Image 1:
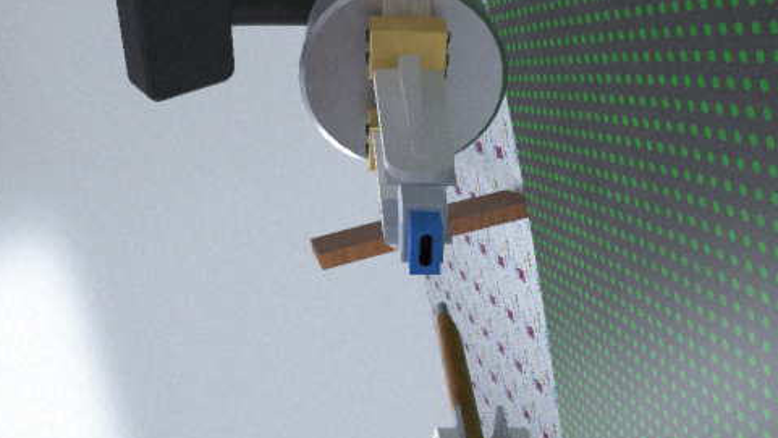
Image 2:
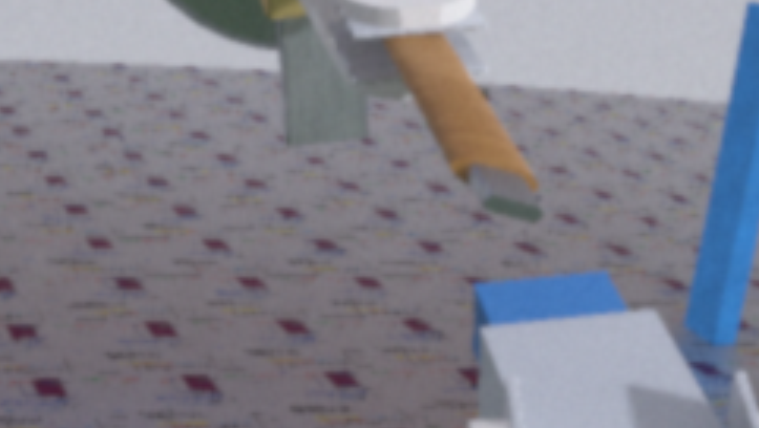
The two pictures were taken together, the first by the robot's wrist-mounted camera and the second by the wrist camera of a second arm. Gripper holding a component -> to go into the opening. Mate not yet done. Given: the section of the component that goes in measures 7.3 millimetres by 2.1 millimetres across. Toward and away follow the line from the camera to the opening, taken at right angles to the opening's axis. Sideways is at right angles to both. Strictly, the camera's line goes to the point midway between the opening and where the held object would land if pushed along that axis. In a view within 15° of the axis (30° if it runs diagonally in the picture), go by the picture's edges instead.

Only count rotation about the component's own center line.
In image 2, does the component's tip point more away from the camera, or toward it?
toward
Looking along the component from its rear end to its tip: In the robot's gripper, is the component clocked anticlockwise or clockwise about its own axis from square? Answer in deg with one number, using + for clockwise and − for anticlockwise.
-22
